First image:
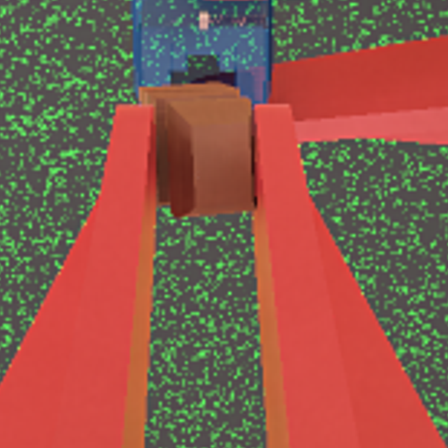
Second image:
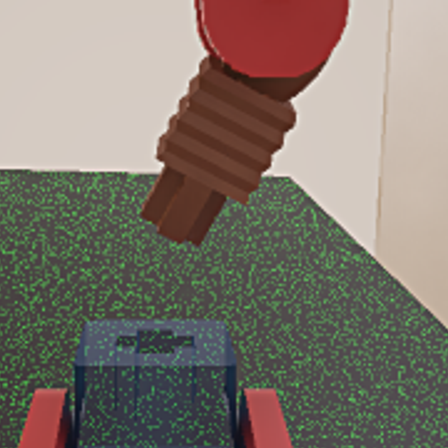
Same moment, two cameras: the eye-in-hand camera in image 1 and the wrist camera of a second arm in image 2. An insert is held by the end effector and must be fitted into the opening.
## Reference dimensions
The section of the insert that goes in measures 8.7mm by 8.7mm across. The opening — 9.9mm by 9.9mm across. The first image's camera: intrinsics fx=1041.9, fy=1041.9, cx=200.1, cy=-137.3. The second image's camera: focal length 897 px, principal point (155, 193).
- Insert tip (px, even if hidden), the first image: (172, 128)
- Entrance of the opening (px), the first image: (203, 84)
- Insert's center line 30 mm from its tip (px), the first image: (212, 157)
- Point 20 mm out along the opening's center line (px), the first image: (203, 166)
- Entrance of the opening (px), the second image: (155, 341)
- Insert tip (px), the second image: (169, 227)
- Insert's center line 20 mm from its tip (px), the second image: (245, 93)
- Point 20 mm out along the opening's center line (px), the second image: (155, 185)
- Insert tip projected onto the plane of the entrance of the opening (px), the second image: (169, 331)
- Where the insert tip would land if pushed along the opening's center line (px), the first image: (175, 74)

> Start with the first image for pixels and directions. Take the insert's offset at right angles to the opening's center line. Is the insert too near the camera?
Yes

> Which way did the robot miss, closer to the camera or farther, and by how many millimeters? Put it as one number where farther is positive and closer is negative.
-1.7 mm

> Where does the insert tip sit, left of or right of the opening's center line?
Left

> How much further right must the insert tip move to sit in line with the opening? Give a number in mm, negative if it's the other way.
4.2

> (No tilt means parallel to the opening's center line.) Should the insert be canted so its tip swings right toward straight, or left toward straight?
Right

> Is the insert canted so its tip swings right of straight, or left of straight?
Left

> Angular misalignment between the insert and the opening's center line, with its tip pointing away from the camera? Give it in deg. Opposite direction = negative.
28

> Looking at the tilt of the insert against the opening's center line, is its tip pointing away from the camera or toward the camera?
Away

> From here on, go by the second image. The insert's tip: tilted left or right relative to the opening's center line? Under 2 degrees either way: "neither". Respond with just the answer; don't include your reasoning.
Left

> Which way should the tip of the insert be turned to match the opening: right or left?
Right
